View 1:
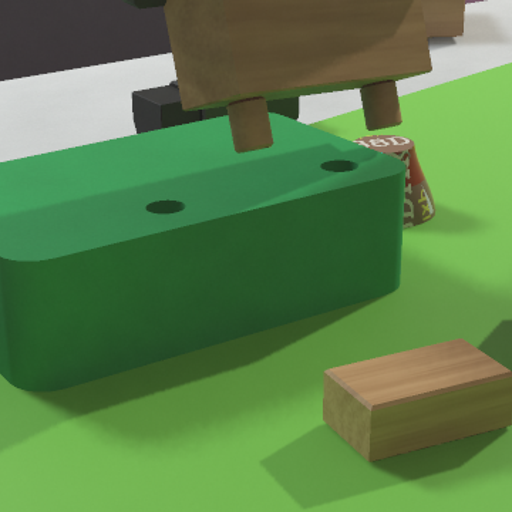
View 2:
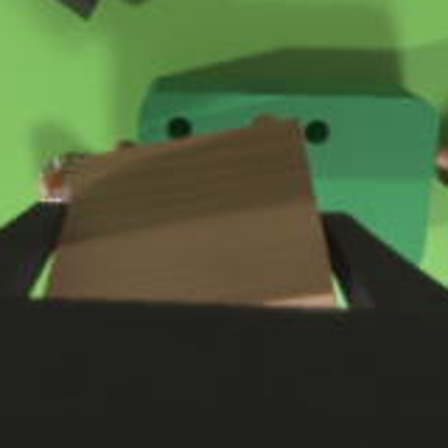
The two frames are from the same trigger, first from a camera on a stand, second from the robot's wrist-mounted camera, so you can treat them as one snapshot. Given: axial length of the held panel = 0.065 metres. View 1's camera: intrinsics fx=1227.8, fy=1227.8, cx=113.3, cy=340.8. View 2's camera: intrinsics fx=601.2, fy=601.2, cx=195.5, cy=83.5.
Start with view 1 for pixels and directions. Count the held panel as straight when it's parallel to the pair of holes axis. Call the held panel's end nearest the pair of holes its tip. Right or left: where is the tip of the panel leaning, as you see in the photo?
right
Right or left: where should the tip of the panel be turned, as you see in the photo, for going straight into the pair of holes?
left
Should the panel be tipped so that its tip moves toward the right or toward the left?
Its tip should move toward the left.
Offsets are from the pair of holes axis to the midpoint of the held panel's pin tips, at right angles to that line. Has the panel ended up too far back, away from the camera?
Yes
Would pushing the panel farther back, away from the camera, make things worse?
Yes
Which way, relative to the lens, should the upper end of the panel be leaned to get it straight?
Toward the lens
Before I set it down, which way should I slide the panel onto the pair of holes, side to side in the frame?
Left
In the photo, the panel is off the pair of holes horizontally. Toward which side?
The right side
